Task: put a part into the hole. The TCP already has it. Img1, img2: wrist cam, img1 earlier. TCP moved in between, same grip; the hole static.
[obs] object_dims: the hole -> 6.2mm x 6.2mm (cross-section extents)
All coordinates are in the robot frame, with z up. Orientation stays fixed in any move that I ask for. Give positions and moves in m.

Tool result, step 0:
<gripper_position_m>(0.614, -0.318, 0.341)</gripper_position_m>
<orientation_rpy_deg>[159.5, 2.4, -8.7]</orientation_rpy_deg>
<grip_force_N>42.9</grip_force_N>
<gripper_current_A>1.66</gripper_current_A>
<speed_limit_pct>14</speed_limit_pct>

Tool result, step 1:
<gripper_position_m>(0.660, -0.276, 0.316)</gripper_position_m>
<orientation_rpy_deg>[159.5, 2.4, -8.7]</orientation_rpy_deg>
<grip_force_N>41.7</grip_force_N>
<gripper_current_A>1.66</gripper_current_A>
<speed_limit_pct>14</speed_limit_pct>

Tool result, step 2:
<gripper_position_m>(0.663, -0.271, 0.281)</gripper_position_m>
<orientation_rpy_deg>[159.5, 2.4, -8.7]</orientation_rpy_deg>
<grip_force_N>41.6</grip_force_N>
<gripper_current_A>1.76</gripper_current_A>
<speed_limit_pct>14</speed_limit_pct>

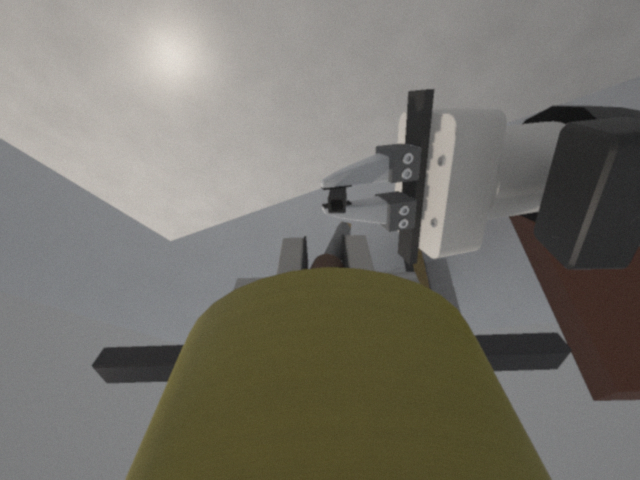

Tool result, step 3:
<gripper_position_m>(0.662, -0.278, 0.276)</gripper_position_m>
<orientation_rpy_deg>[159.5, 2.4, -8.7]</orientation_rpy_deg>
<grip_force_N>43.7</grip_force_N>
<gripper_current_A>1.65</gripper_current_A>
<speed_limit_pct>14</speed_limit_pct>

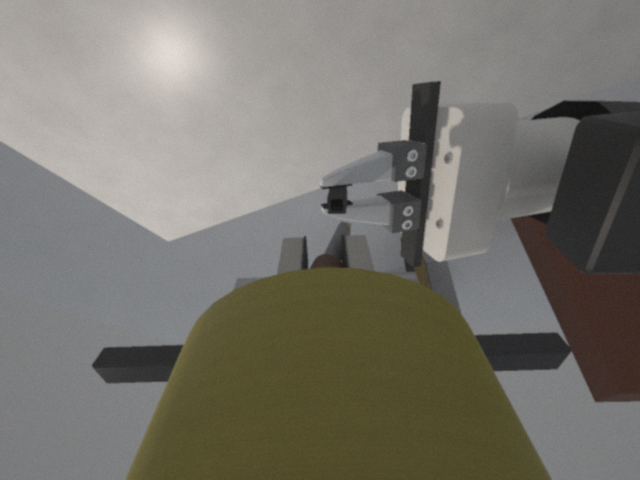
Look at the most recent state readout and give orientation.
[159.5, 2.4, -8.7]

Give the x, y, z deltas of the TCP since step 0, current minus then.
(0.048, 0.040, -0.065)
